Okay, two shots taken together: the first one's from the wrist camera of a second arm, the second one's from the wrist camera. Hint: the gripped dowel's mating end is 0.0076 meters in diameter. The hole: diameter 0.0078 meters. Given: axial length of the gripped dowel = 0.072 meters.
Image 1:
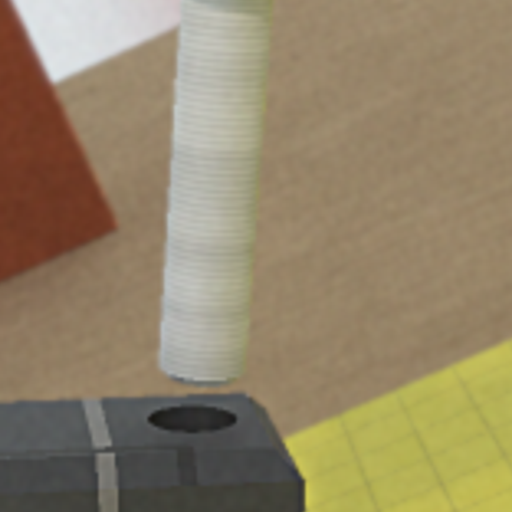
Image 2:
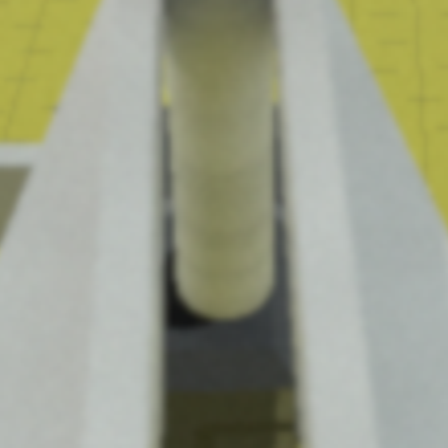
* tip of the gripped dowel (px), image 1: (201, 376)
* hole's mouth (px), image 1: (192, 418)
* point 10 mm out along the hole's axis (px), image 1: (192, 305)
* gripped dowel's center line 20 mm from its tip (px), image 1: (217, 149)
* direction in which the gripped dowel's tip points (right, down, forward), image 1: [-0.07, 0.94, 0.34]
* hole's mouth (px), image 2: (182, 290)
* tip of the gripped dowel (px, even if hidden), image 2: (225, 281)
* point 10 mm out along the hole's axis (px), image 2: (182, 213)
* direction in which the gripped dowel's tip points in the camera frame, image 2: [-0.01, 0.71, 0.70]
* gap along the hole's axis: 3 mm
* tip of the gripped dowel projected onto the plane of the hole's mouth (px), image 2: (225, 302)
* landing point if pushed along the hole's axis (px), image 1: (201, 406)

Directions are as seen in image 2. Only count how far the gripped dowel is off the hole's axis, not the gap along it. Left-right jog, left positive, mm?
3 mm

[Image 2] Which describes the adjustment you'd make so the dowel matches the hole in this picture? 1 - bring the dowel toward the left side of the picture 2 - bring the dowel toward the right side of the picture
1

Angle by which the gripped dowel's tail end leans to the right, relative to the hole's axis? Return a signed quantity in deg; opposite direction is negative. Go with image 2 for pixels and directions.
-2

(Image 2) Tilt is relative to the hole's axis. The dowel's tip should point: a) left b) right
a

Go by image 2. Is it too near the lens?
Yes

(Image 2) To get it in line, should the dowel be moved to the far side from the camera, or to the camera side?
To the far side from the camera, 1 mm.

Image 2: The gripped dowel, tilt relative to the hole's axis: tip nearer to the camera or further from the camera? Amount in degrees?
4 degrees further

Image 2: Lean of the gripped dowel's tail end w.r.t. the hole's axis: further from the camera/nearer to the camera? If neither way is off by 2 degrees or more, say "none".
nearer

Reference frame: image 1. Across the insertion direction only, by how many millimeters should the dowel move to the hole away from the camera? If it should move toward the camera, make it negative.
-4 mm
